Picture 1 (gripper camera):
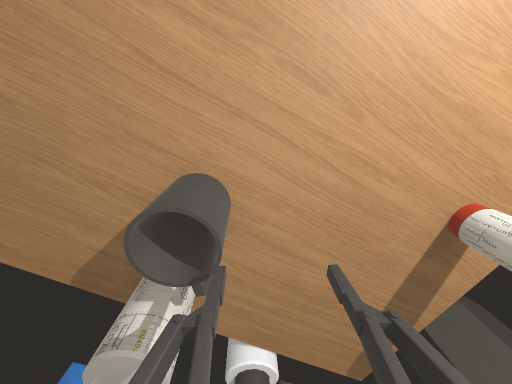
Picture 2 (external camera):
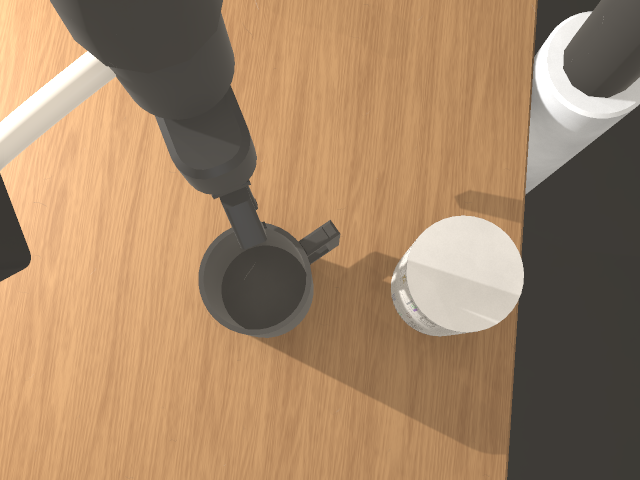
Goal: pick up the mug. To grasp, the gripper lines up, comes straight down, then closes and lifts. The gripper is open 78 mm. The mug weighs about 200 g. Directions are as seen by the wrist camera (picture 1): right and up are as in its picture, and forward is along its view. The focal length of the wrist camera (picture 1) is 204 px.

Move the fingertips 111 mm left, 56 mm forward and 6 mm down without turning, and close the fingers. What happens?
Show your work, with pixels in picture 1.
Open fingertips: (127, 255) and (203, 255)
Their height above the table: 44 mm
Way in: a finger hits the mug at (193, 283).
Answer: A finger hits the mug on the way in.
